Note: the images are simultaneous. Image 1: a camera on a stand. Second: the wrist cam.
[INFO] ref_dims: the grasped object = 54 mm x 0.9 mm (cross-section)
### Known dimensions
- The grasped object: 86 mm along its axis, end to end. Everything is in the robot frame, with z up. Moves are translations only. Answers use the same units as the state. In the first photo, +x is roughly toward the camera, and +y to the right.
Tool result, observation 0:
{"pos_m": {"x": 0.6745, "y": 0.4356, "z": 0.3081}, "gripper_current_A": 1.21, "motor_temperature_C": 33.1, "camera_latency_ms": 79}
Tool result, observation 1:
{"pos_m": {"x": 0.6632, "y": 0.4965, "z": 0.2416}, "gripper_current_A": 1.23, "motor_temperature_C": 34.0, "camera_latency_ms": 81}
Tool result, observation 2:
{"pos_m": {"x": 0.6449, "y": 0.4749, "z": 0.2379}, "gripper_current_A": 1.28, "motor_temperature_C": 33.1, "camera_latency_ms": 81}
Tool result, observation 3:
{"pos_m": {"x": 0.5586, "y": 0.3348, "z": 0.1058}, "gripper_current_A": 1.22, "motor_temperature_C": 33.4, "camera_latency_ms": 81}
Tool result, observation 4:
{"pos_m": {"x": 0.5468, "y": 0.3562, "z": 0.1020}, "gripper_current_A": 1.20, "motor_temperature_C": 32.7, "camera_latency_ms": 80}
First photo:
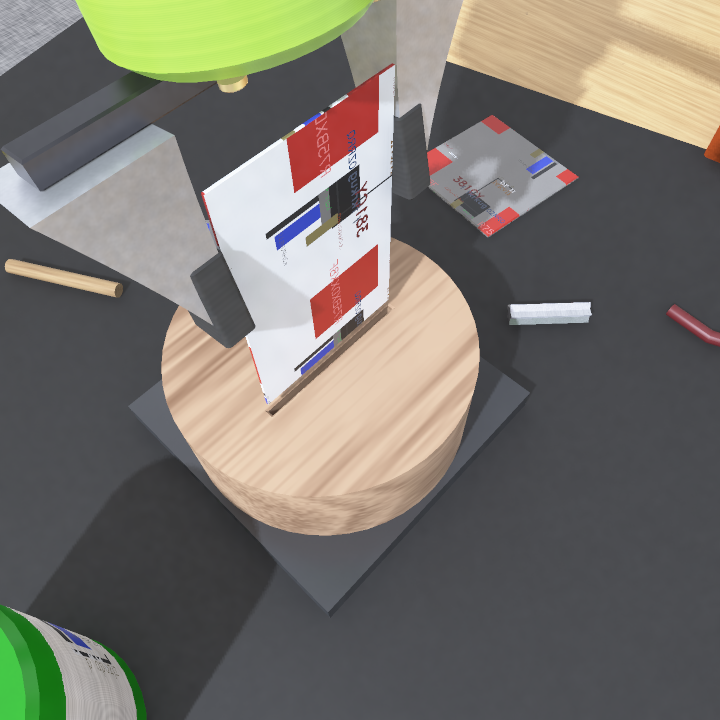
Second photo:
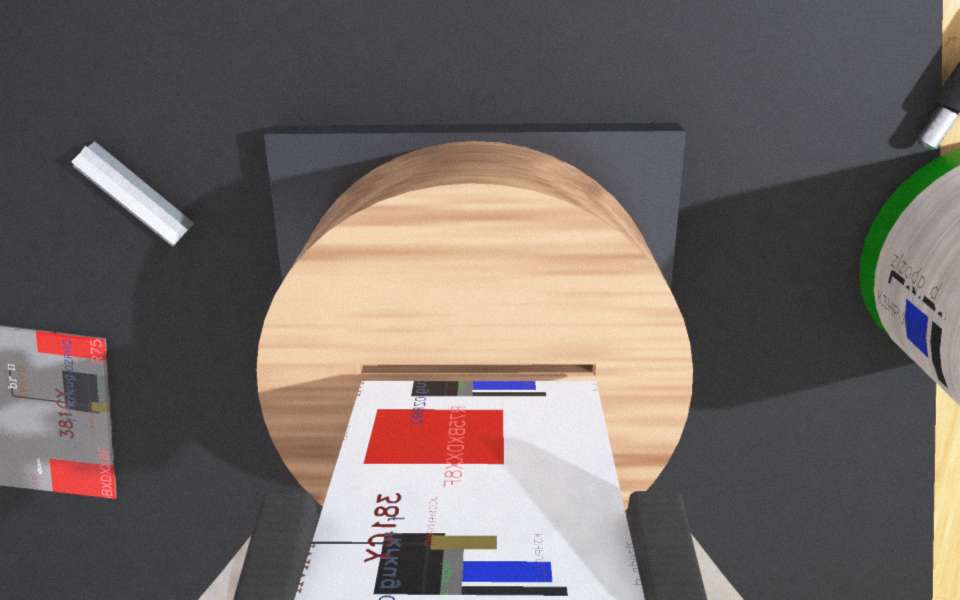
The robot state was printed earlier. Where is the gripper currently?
{"x": 0.5468, "y": 0.3562, "z": 0.1020}
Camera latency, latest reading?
80 ms
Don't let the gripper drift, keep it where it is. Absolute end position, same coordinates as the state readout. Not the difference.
{"x": 0.5468, "y": 0.3562, "z": 0.1020}
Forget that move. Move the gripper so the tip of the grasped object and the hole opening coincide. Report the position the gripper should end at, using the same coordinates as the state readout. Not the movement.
{"x": 0.5464, "y": 0.3567, "z": 0.0966}
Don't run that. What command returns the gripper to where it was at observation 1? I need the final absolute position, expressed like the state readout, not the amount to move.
{"x": 0.6632, "y": 0.4965, "z": 0.2416}
